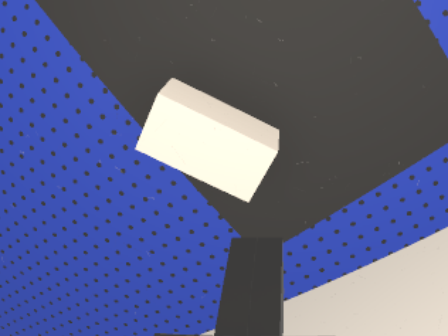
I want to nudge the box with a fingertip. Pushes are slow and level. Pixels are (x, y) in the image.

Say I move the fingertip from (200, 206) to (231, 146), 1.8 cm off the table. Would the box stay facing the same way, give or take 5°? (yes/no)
no
